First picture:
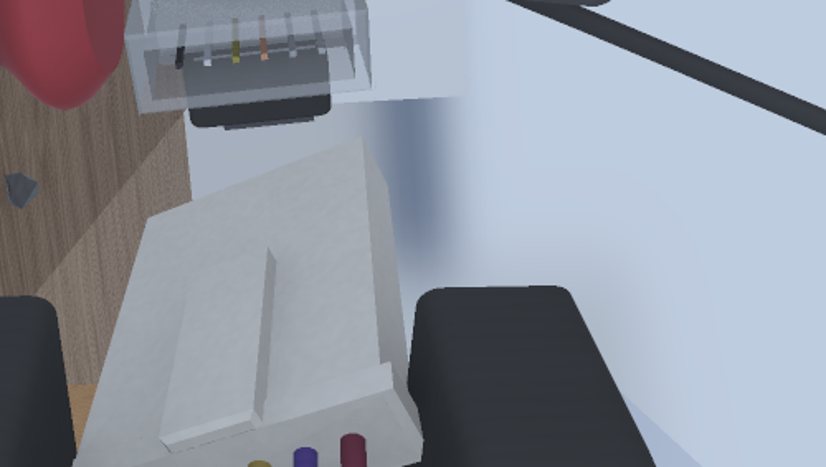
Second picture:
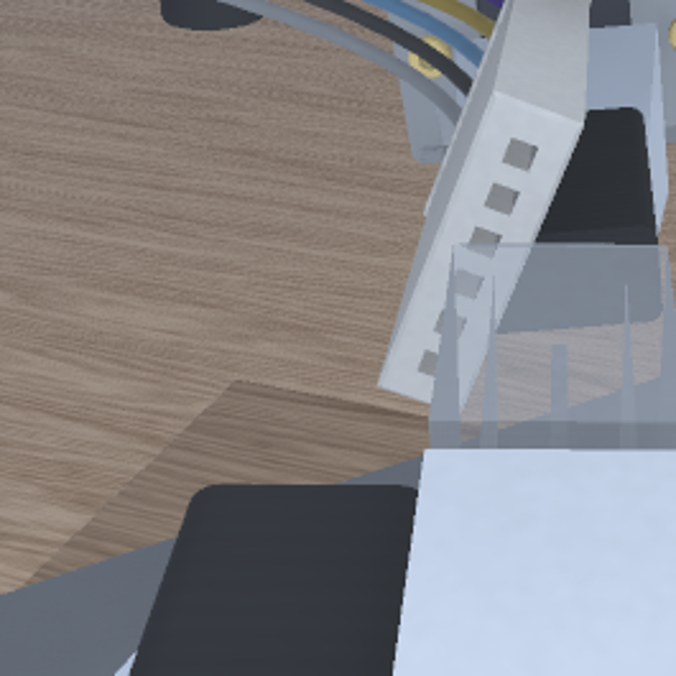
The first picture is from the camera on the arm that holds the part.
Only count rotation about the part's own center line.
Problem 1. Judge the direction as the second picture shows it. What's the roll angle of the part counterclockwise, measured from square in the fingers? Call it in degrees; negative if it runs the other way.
-27
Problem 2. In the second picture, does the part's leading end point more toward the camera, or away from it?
Toward
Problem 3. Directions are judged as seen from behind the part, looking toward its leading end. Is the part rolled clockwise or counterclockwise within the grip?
Counterclockwise
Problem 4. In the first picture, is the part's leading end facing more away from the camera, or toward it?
Away
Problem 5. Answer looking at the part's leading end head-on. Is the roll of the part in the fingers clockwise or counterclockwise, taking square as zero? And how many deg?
27° clockwise
